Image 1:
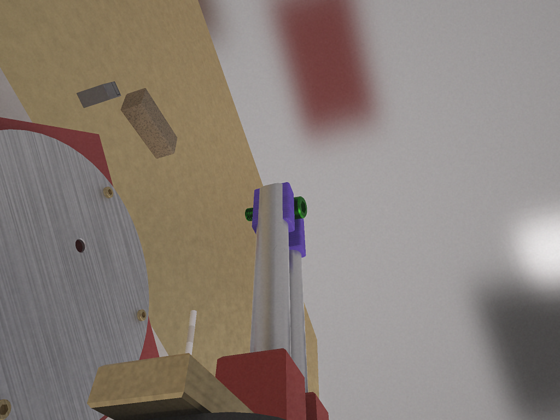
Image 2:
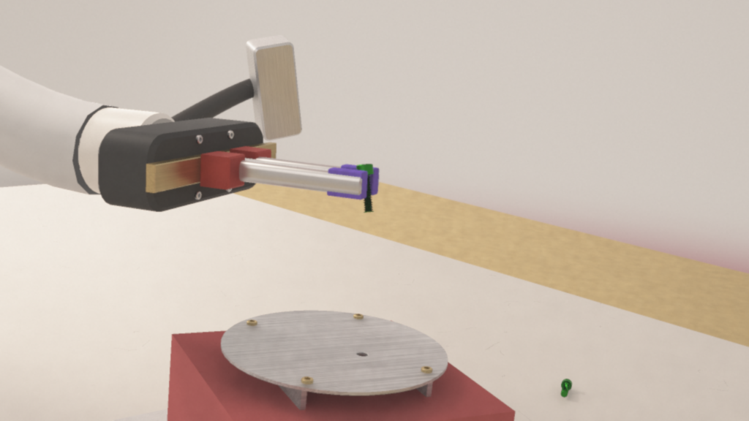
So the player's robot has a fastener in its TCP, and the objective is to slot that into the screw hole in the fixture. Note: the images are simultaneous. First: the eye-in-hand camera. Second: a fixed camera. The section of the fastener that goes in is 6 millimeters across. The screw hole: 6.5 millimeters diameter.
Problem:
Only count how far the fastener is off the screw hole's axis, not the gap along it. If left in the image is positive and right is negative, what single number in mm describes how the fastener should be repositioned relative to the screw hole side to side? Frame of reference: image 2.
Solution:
-4 mm
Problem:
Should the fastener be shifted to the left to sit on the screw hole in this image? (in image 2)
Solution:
No
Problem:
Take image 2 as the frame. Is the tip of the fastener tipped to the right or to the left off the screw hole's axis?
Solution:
Right
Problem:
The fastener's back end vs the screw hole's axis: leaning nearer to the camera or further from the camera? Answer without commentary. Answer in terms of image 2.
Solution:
Further
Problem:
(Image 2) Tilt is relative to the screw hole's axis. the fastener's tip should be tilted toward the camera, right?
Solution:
no
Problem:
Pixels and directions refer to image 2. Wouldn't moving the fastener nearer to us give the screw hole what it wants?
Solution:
No
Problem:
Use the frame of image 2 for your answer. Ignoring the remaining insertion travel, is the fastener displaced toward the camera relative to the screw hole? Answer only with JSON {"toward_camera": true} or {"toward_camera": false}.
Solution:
{"toward_camera": true}
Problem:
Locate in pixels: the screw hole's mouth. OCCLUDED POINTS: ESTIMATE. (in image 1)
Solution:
[80, 245]
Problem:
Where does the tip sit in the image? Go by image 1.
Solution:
[248, 214]
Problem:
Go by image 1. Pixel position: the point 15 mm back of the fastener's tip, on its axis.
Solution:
[278, 210]
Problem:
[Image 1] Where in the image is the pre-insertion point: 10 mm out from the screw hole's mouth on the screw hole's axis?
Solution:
[99, 241]
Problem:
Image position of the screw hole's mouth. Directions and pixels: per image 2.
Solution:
[362, 353]
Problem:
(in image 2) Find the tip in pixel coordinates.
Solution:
[368, 212]
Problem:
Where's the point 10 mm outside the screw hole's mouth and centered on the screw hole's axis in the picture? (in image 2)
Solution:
[363, 337]
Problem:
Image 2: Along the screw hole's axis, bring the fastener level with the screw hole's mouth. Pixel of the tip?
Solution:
[355, 355]
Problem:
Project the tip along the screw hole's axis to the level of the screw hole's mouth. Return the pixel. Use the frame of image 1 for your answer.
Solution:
[85, 255]
